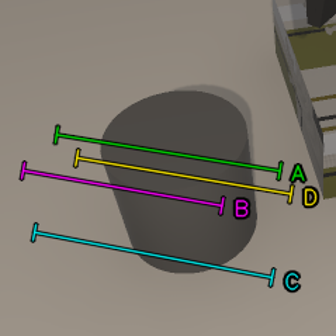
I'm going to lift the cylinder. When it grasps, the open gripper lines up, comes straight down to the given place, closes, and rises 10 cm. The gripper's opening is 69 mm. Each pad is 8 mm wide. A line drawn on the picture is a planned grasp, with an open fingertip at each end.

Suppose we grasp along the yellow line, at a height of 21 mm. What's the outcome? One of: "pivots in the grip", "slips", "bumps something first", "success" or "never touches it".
success
